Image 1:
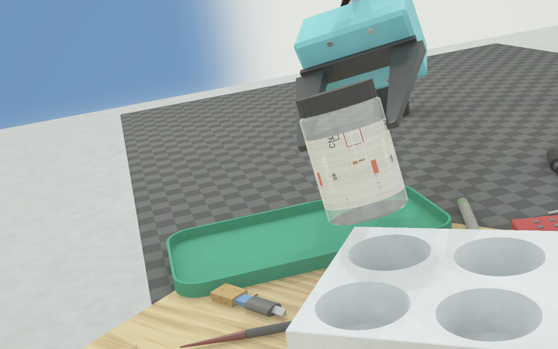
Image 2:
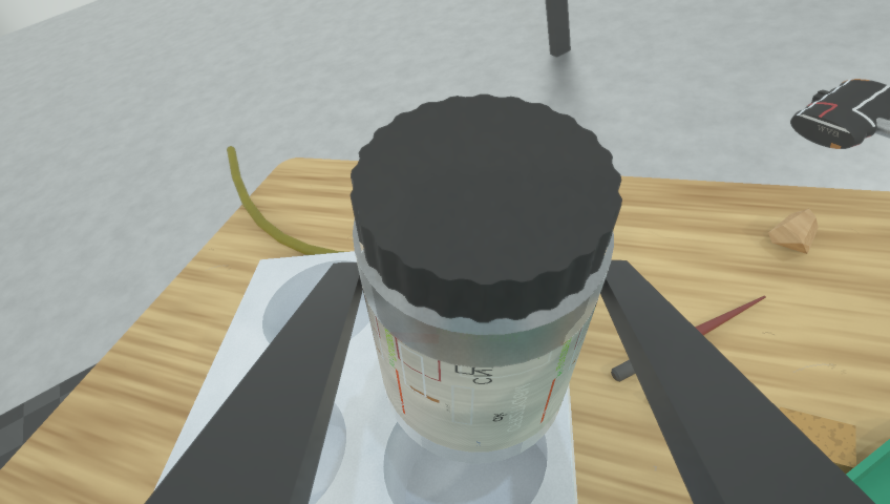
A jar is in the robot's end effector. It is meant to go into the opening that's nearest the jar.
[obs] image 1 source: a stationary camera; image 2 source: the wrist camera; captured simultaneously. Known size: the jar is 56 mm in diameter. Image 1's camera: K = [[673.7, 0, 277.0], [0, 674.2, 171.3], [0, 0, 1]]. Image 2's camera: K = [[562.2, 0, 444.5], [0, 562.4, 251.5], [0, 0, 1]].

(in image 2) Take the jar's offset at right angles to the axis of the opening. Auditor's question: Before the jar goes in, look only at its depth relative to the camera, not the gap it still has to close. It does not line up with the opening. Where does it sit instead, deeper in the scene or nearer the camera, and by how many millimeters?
Deeper in the scene, 4.8 mm
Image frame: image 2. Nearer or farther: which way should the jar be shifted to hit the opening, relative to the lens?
Nearer
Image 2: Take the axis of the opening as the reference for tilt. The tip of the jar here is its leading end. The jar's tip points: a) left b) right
a
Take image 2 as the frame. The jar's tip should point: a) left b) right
b
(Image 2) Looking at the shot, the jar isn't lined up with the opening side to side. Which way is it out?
Right
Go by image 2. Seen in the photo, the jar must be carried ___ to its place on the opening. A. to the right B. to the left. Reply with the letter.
B
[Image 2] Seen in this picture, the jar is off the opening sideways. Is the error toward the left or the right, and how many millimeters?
Toward the right, 11.7 mm
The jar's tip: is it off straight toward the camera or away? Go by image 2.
Away, by 10°.
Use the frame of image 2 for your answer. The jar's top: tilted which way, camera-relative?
Toward the camera.
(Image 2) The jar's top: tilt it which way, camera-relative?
Away from the camera.
